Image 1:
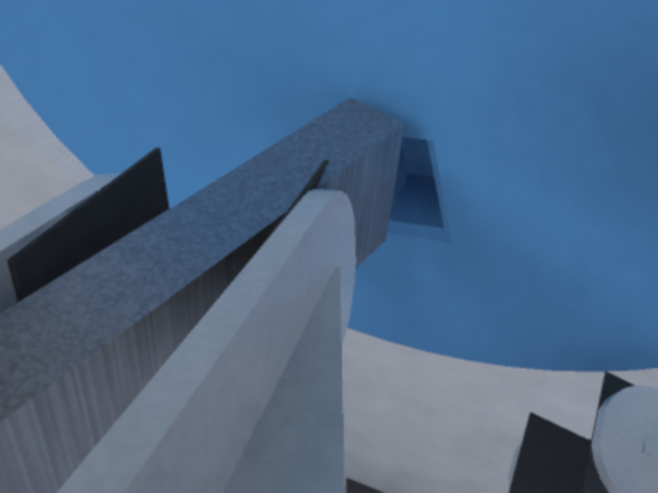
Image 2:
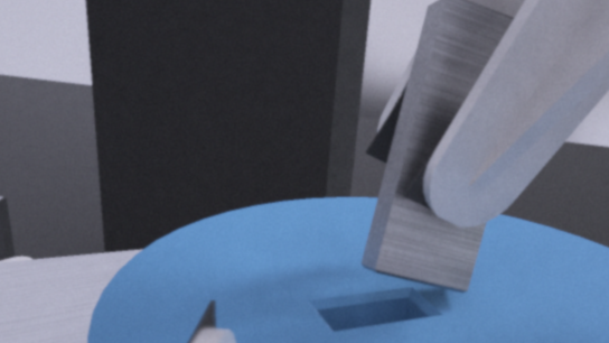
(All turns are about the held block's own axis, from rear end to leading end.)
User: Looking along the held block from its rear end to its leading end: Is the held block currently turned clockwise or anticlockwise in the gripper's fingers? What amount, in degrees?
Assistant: 11 degrees clockwise
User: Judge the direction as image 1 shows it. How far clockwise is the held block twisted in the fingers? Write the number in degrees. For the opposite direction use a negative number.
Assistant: 11
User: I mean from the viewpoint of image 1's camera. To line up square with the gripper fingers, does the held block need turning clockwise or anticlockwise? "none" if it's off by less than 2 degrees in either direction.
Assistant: Anticlockwise
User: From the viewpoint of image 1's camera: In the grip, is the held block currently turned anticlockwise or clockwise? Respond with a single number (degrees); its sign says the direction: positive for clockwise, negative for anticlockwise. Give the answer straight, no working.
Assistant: 11
